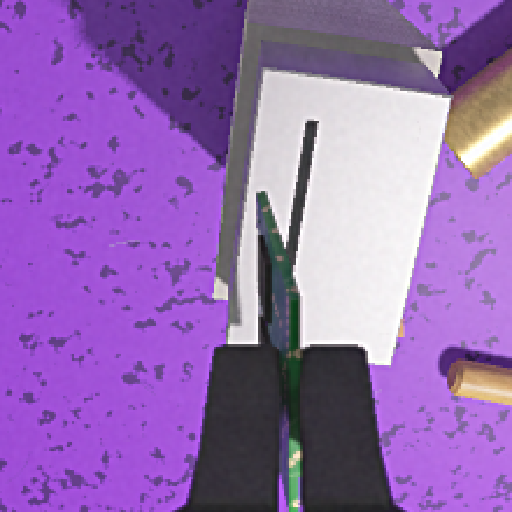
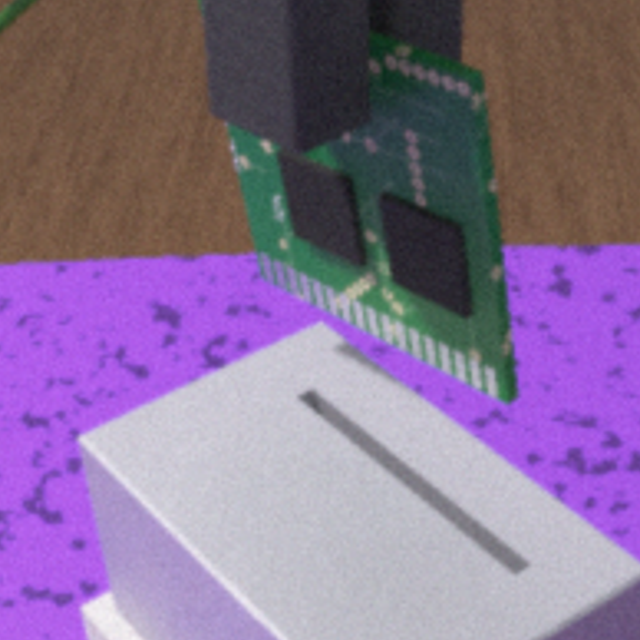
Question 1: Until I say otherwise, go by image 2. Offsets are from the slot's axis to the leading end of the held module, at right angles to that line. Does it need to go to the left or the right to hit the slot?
right
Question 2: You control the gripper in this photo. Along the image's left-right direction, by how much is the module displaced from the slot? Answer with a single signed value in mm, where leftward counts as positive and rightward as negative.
+1.6 mm
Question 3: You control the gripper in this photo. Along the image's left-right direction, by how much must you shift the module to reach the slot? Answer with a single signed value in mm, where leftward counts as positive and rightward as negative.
-1.6 mm
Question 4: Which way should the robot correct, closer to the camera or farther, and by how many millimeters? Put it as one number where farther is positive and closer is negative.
-10.6 mm
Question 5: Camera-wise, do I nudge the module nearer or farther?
nearer
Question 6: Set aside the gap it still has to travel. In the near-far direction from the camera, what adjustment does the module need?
Move it nearer the camera.
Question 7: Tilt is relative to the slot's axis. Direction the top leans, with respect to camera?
Toward the camera.
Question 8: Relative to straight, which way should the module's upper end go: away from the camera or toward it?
Its upper end should go away from the camera.
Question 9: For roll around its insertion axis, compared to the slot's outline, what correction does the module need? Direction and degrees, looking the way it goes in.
Clockwise 8°
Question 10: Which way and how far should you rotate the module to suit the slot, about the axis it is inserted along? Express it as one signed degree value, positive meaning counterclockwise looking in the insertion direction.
-8°
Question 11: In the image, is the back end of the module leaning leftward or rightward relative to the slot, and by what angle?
Leftward, 5°
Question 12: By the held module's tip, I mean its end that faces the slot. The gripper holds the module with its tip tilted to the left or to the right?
The tip is tilted to the right.
